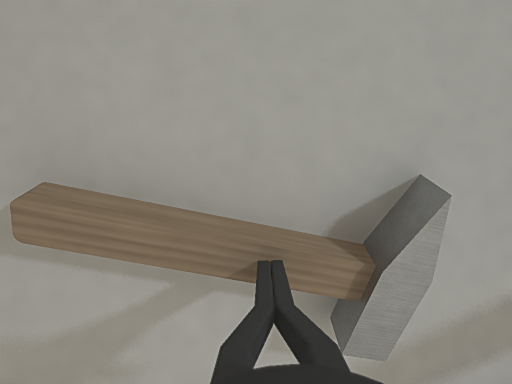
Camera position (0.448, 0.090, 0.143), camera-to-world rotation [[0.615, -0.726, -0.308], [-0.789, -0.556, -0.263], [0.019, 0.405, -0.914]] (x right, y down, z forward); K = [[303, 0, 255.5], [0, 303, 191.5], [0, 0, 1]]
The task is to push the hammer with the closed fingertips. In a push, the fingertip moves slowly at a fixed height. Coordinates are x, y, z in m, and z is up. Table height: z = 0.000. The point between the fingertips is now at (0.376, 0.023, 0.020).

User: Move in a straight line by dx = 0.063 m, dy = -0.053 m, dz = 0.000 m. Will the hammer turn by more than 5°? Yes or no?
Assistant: Yes
